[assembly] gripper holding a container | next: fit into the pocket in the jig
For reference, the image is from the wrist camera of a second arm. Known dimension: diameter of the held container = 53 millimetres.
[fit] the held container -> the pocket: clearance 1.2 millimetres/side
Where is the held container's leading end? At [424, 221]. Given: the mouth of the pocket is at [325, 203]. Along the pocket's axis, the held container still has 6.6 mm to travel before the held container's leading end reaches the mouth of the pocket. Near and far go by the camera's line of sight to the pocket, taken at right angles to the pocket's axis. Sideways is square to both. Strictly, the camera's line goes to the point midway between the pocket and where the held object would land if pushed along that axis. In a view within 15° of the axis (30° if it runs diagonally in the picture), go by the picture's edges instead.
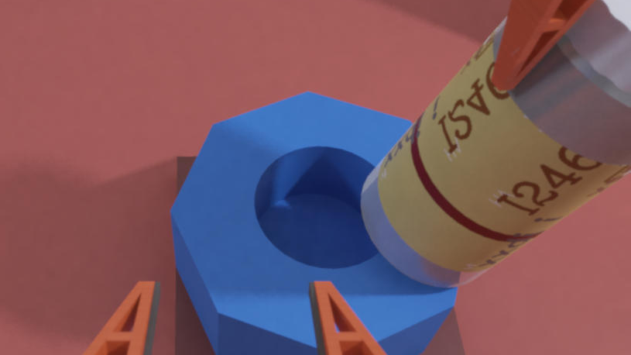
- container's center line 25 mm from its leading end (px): [461, 188]
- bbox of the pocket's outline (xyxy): [254, 146, 397, 268]
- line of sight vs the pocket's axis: 32.8°
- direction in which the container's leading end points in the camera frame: [-0.28, 0.53, 0.80]
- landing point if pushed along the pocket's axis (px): [420, 230]
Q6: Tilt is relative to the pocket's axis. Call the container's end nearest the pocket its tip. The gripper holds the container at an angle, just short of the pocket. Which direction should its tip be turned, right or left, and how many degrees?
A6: Right, 15.0 degrees
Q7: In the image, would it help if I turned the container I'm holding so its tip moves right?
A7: Yes
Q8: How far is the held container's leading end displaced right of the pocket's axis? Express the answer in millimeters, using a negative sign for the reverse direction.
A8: 36.6
